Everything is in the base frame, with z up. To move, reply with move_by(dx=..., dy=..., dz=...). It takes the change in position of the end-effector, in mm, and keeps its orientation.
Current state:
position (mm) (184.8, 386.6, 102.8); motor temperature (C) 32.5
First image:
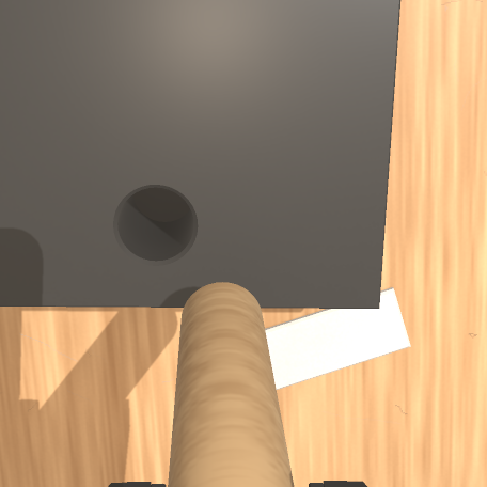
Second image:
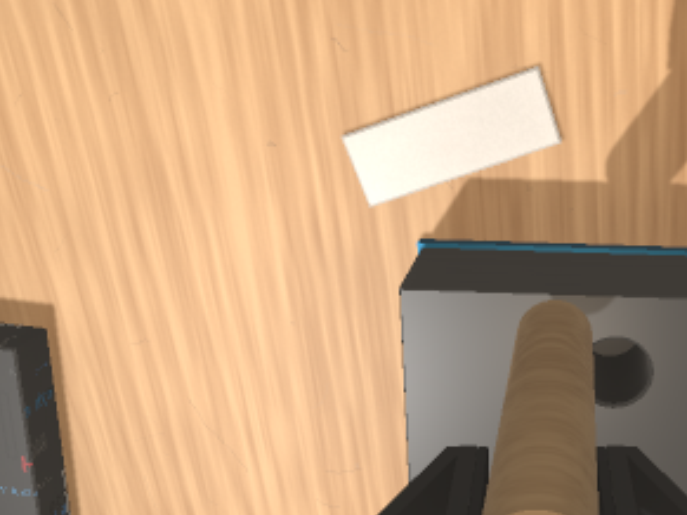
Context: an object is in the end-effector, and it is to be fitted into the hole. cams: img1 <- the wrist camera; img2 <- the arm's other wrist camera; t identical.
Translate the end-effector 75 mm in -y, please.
move_by(dx=0.0, dy=-75.0, dz=0.0)
